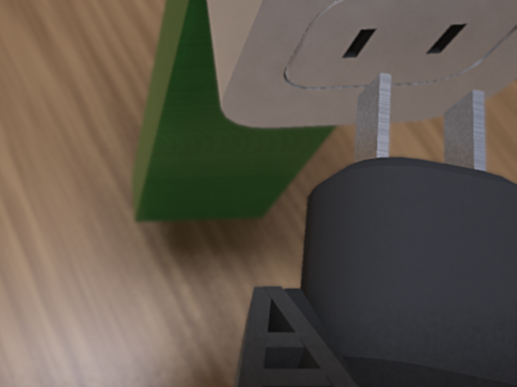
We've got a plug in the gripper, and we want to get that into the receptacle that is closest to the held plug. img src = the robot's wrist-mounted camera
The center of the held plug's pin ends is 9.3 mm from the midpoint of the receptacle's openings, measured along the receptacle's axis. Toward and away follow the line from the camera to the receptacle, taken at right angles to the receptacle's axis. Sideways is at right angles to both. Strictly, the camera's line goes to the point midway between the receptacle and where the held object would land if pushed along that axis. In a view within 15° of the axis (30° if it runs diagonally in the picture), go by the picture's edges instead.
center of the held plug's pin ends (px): x=418, y=92
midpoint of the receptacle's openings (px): x=401, y=41
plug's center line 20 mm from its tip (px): x=416, y=218
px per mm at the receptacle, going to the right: 7.9
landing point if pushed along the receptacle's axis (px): x=404, y=38

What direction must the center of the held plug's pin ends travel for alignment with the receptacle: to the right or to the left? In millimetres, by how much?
0 mm

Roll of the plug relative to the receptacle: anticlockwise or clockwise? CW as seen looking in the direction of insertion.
clockwise

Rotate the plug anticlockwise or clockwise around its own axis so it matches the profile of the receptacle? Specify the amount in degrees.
4 degrees anticlockwise

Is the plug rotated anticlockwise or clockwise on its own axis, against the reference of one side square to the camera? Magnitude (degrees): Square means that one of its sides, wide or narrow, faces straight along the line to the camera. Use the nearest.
30 degrees clockwise

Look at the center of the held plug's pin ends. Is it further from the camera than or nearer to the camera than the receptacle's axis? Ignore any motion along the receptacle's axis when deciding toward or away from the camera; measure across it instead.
nearer

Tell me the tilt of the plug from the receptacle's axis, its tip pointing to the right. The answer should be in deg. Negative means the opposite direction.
+11

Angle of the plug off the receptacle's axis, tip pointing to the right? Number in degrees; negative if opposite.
+11
